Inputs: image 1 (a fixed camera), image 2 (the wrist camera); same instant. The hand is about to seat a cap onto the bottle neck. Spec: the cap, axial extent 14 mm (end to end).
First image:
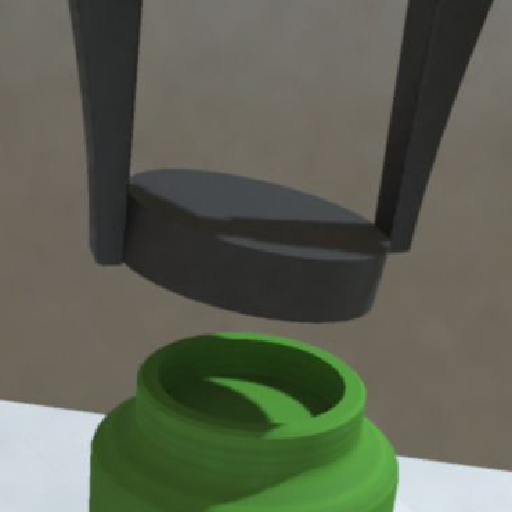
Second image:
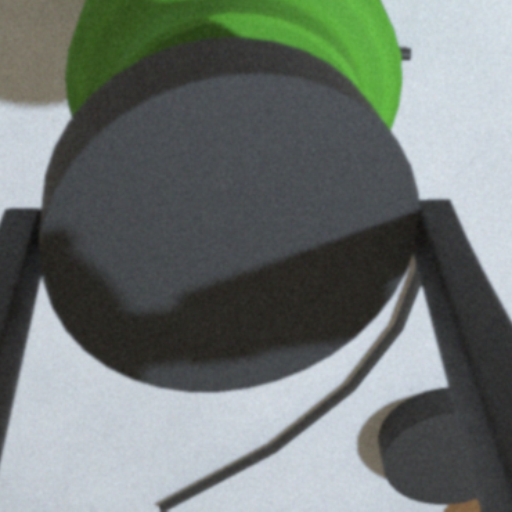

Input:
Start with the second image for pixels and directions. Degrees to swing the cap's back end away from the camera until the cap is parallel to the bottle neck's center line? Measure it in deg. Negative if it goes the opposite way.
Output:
2.1

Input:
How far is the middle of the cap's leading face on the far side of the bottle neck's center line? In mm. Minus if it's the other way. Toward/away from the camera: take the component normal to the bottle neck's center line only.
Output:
-3.5

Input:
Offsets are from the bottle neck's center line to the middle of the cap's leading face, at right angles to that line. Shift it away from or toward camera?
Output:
Away
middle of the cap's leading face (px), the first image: [243, 271]
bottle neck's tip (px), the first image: [251, 378]
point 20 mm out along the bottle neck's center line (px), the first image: [259, 296]
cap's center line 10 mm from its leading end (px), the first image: [254, 228]
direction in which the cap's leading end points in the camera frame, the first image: [-0.21, 0.88, 0.42]
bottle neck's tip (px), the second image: [236, 139]
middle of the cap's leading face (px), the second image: [221, 199]
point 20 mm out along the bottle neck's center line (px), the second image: [238, 200]
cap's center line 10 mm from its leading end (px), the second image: [232, 235]
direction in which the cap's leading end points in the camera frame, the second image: [-0.19, -0.45, 0.87]
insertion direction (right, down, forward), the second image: [-0.02, -0.49, 0.87]
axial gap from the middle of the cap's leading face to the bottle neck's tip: 24.5 mm
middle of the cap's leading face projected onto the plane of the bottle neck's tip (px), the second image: [221, 124]
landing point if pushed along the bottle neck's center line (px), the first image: [234, 372]
